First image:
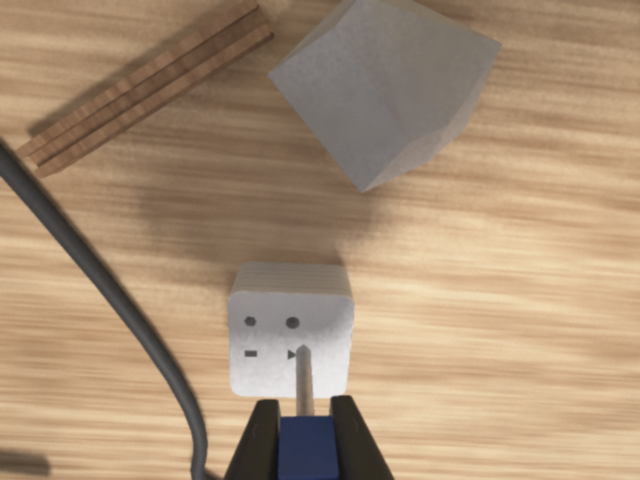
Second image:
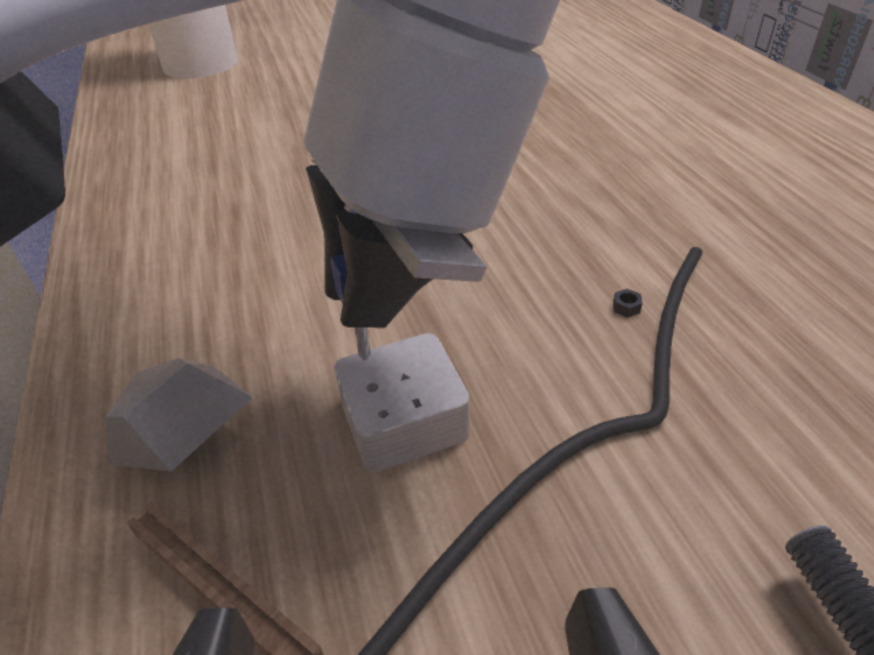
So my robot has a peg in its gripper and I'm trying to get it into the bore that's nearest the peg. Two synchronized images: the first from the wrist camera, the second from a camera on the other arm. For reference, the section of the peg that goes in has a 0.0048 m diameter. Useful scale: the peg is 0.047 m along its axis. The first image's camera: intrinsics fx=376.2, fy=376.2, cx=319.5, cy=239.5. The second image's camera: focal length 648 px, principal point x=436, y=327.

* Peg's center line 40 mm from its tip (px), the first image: x=306, y=465

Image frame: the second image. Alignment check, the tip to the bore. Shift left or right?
Right

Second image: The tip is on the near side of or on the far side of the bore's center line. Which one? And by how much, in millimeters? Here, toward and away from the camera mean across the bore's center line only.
Far side, 3.7 mm
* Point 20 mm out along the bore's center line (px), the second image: x=366, y=352
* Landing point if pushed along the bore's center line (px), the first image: x=303, y=322
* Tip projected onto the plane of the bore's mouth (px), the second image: x=369, y=381
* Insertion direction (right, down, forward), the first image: [-0.03, -0.38, 0.93]
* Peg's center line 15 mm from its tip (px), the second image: x=361, y=330
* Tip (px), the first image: x=303, y=346
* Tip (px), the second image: x=365, y=359
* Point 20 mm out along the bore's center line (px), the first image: x=290, y=361
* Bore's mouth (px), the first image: x=292, y=322
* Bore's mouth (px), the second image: x=372, y=387

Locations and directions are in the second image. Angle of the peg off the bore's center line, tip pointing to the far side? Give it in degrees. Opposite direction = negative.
-2

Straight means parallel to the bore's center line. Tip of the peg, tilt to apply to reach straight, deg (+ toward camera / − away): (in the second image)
-2°

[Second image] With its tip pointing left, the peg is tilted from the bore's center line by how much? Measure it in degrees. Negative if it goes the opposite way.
+2
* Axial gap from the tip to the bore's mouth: 13.0 mm
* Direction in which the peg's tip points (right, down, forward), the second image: [0.03, 0.76, 0.66]
